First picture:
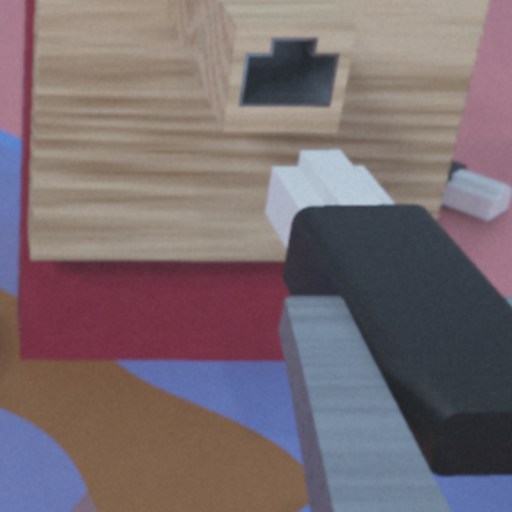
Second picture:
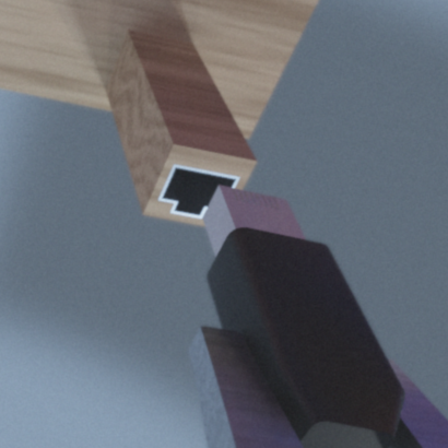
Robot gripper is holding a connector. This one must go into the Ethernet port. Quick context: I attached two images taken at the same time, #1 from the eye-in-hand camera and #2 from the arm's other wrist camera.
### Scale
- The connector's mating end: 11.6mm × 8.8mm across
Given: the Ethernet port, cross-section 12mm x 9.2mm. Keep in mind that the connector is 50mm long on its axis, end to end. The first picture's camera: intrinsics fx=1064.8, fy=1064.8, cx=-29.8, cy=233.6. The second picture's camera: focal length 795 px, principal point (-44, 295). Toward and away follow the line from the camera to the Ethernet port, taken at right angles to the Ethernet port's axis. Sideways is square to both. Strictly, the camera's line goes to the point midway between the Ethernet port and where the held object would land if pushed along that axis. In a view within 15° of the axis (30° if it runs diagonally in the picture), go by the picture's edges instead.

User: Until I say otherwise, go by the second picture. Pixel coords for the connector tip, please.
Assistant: (243, 207)

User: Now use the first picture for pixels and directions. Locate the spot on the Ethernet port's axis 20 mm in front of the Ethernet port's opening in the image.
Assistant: (329, 138)

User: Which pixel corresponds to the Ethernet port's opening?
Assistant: (288, 80)

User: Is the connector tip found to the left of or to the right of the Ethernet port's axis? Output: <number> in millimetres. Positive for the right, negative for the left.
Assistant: -0.3

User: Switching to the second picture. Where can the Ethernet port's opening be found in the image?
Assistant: (198, 188)

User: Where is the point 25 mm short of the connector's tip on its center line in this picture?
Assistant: (284, 306)

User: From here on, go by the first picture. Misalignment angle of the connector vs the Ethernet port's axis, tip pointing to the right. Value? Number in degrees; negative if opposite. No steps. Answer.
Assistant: -2

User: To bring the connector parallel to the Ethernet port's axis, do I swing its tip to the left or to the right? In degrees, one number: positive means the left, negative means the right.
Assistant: -2

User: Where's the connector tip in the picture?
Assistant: (313, 188)

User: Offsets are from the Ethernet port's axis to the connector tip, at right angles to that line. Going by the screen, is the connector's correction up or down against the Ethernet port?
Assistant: The correction is up on the screen.

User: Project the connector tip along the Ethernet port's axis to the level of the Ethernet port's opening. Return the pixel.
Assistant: (278, 132)

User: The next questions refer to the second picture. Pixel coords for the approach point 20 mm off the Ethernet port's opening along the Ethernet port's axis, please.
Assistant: (224, 252)

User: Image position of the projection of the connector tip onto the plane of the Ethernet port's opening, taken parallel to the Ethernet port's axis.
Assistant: (217, 152)

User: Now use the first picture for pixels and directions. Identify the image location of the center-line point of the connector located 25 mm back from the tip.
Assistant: (385, 291)

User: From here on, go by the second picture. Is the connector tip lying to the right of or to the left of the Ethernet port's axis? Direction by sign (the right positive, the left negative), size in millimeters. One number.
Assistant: +5.5

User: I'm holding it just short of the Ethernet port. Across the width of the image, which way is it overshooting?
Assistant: To the right.
